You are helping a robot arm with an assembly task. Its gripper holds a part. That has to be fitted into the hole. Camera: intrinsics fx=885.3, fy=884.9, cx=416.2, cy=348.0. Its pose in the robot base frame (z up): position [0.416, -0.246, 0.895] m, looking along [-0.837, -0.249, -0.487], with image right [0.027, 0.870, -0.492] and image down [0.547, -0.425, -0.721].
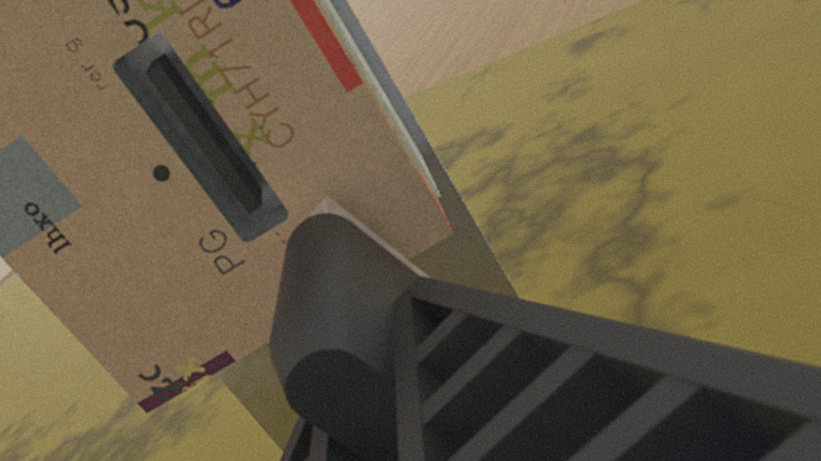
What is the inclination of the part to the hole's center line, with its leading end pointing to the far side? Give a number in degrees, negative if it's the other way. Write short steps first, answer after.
Leading end at (388, 273)
10 mm back along its center line: (391, 309)
If it were straight, that would be at (397, 309)
The difference has a component of 0.3 px to the near side
At about 7.61 px/mm, that's 0.3 / 7.61 = 0.0 mm
Its rear end leans asin(0.0 / 10) = 0° that way
Answer: 0
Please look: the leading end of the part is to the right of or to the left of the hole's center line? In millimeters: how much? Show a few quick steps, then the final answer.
Leading end at (388, 273), hole at (205, 144)
Gap along the axis ≈ 2.6 mm
Pushed straight in, it lands at (386, 265)
Its miss has a component of 171.0 px right
Scale that way ≈ 8.17 px/mm
Offset = 171.0 / 8.17 = 20.9 mm
Answer: 20.9 mm right
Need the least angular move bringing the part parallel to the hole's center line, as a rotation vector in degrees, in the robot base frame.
[0, 2, 4]
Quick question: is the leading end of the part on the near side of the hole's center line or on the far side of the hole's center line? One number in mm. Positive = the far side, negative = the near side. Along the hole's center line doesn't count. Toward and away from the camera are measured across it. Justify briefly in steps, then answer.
Leading end at (388, 273), hole at (205, 144)
Gap along the axis ≈ 2.6 mm
Pushed straight in, it lands at (386, 265)
Its miss has a component of 129.8 px to the far side
Scale that way ≈ 7.7 px/mm
Offset = 129.8 / 7.7 = 16.9 mm
Answer: 16.9
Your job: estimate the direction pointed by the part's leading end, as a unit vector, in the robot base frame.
[-1.00, -0.06, -0.04]
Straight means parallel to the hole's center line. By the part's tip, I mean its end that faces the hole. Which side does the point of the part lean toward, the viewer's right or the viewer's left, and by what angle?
The viewer's right, 5°
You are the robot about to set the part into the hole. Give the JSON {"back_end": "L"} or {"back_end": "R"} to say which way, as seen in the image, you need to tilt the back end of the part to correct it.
{"back_end": "R"}
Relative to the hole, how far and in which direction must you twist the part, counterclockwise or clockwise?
Twist it 18° clockwise.
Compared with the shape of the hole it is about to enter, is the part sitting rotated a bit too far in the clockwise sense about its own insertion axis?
No
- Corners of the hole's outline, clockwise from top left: (108, 64), (160, 30), (292, 216), (245, 245)
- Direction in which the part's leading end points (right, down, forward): [-0.06, -0.49, 0.87]
